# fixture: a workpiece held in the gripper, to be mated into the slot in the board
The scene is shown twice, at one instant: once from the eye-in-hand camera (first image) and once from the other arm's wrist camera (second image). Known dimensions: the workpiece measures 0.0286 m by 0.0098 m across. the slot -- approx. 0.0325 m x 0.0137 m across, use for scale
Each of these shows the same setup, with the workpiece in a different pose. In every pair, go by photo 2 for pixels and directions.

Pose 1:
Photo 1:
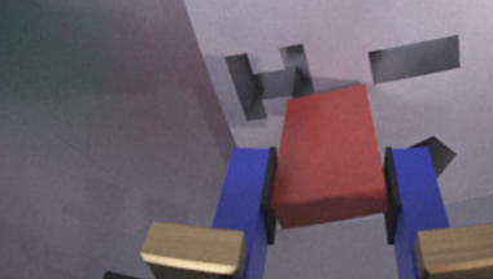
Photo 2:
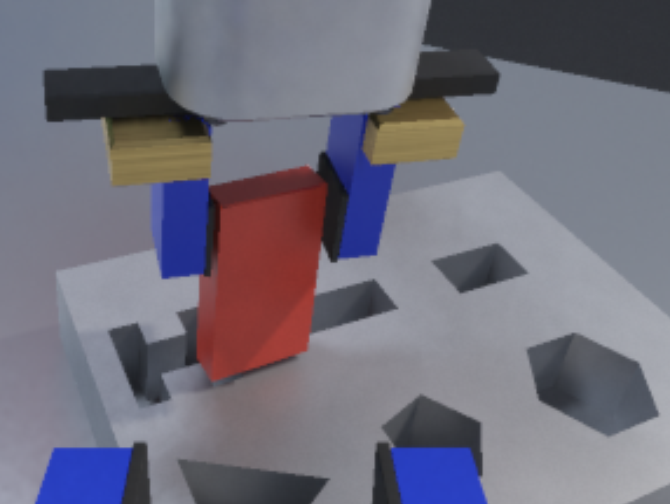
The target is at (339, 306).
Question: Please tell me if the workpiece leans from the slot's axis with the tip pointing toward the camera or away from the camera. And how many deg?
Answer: toward, 3.8 degrees
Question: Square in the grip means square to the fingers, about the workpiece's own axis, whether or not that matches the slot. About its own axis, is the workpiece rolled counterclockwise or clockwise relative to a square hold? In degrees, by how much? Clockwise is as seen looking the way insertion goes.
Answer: counterclockwise, 13.3 degrees
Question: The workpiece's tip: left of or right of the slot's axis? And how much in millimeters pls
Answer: left, 22.2 mm
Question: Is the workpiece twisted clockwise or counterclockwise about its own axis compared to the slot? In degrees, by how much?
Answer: counterclockwise, 2.3 degrees
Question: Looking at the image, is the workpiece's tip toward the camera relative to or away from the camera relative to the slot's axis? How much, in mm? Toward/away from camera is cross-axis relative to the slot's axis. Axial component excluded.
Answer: toward, 26.2 mm

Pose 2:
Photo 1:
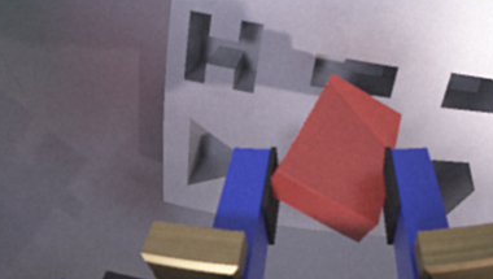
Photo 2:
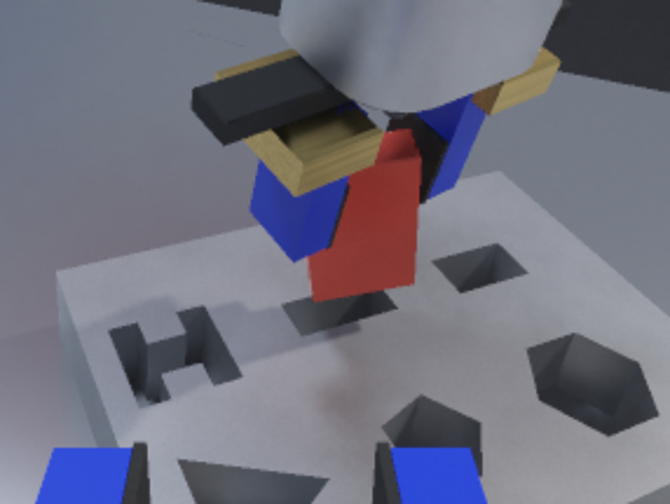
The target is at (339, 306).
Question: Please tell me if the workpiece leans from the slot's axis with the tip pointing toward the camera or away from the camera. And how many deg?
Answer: away, 16.4 degrees
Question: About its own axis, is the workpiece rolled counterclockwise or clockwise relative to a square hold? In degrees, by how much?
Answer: clockwise, 27.9 degrees
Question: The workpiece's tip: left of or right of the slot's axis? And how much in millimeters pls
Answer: right, 4.3 mm
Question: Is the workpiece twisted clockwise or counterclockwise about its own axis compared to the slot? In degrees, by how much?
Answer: clockwise, 17.4 degrees
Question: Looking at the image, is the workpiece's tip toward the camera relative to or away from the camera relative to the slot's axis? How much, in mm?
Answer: toward, 2.2 mm

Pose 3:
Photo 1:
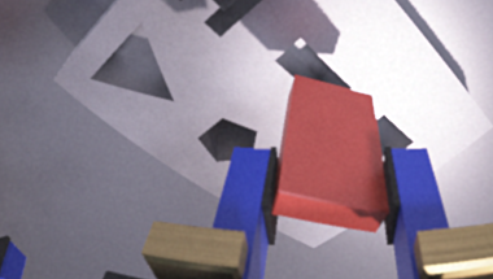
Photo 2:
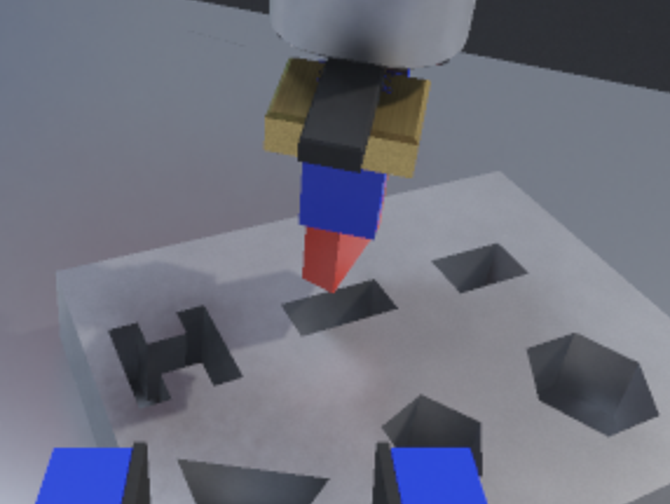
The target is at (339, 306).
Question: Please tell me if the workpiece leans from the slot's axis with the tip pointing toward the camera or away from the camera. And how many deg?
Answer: away, 10.4 degrees
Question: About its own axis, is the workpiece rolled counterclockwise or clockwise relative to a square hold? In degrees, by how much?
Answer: clockwise, 17.2 degrees
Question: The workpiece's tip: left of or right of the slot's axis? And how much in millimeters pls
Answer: left, 2.2 mm
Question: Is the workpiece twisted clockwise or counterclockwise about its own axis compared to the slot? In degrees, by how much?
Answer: counterclockwise, 33.4 degrees
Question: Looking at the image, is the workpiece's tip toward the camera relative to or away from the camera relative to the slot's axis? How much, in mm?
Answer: away, 3.1 mm

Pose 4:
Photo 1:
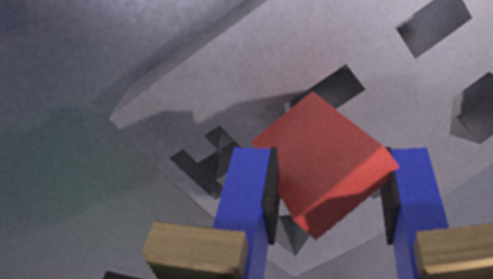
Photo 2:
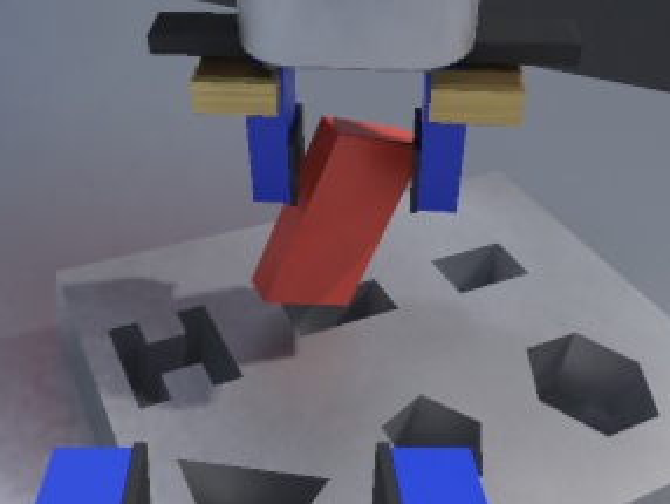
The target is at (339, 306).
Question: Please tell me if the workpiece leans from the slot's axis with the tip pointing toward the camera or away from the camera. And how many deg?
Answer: toward, 11.9 degrees
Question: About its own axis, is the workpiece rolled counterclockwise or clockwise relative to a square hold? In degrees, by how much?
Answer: counterclockwise, 35.3 degrees
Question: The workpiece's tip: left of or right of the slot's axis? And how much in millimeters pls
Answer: left, 12.0 mm
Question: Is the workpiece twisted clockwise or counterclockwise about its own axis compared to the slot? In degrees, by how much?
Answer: clockwise, 1.9 degrees
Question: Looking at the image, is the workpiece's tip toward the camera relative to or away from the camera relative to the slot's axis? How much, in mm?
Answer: toward, 5.7 mm

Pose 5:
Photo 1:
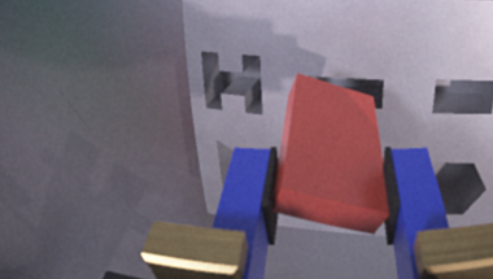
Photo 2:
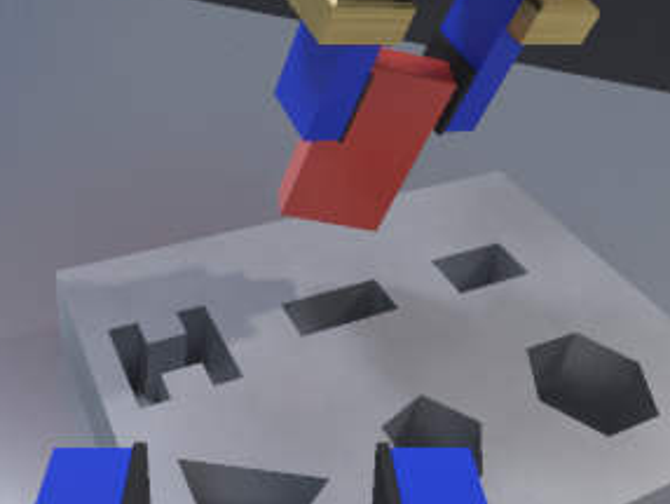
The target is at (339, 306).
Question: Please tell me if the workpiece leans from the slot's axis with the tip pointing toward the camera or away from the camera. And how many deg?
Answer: away, 4.5 degrees
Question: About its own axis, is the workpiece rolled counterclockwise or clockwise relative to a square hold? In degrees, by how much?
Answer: clockwise, 20.8 degrees
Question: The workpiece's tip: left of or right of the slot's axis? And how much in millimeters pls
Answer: left, 8.3 mm
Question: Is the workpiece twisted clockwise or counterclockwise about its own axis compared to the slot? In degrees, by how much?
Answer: clockwise, 20.8 degrees
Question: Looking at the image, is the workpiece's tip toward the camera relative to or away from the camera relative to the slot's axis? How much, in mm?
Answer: away, 7.2 mm

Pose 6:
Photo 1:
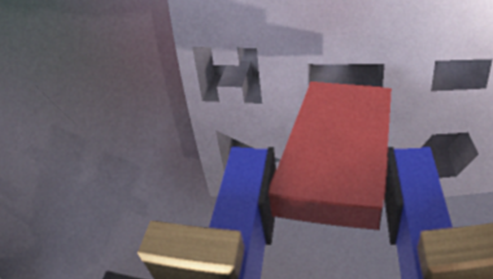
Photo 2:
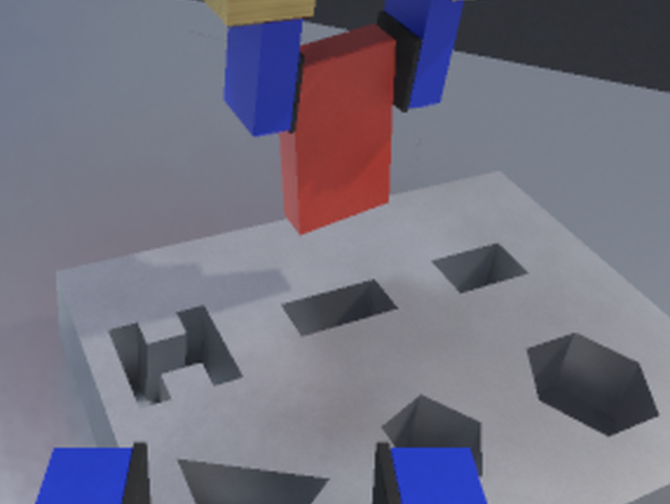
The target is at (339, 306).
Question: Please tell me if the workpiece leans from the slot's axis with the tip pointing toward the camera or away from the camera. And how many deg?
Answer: away, 5.5 degrees
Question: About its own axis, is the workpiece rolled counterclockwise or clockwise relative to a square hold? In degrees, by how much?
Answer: 0.0 degrees
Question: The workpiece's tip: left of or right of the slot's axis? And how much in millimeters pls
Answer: left, 5.6 mm
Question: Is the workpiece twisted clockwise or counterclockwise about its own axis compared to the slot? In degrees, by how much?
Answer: 0.0 degrees
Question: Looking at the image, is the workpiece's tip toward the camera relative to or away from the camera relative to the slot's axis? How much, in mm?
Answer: away, 8.5 mm
